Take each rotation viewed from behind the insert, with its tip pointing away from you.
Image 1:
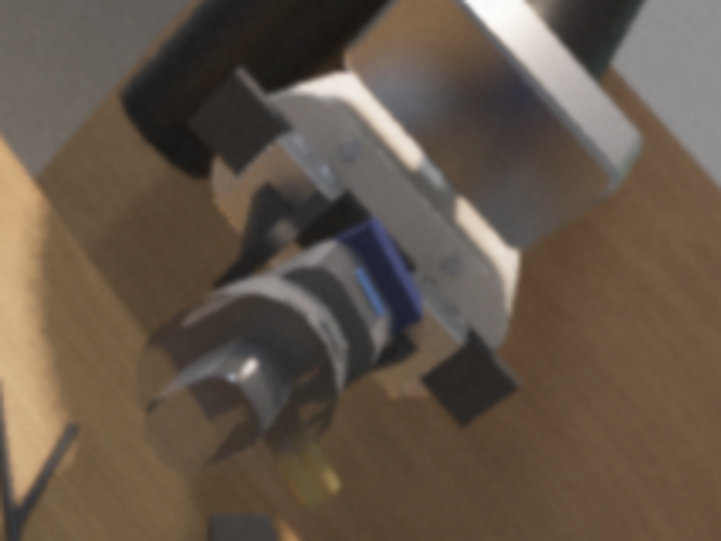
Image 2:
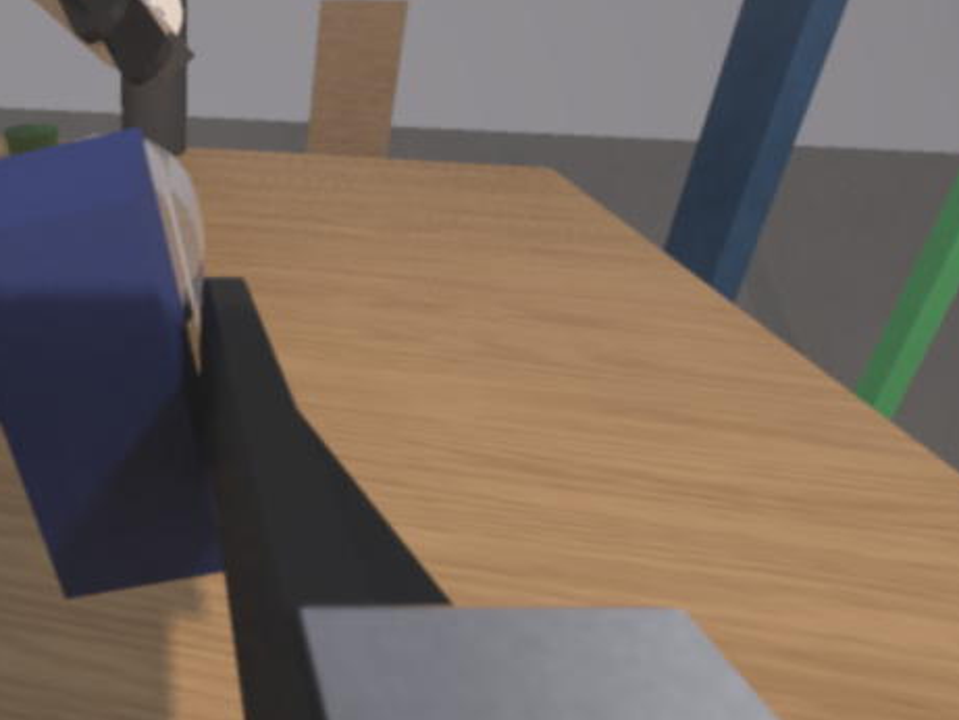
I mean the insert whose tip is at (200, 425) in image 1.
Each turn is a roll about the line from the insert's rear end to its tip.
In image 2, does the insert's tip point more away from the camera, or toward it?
away
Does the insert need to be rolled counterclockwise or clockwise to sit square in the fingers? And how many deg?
clockwise, 13.0 deg
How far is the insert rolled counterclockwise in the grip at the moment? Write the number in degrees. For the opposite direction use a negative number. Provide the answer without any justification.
+13.0
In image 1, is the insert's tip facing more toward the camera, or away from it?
toward
